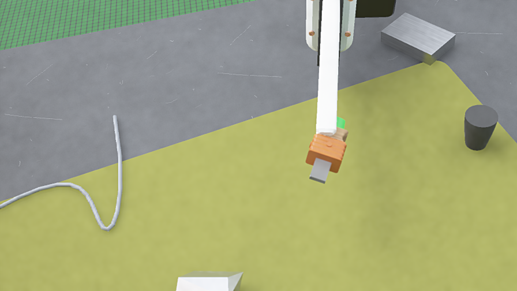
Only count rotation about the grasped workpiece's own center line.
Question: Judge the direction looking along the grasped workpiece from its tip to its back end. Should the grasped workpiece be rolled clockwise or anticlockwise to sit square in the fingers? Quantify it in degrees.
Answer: anticlockwise, 10 degrees

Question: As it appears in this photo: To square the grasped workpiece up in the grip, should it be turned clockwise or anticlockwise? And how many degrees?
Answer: anticlockwise, 10 degrees
